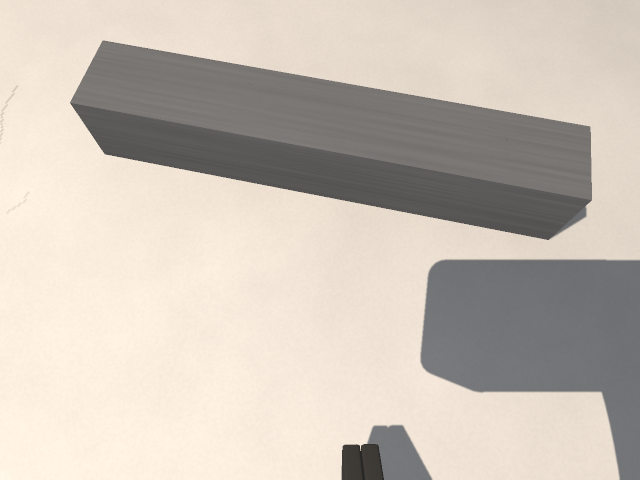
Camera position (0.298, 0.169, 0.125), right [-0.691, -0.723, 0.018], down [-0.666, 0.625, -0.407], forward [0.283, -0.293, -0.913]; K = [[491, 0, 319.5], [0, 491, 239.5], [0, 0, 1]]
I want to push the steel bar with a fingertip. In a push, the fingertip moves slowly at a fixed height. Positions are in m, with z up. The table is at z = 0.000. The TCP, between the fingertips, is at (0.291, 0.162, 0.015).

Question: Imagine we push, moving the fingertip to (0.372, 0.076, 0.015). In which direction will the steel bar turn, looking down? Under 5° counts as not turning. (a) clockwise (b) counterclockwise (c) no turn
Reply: b

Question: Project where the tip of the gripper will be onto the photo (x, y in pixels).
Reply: (369, 32)

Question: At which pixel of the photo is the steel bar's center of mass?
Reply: (328, 141)
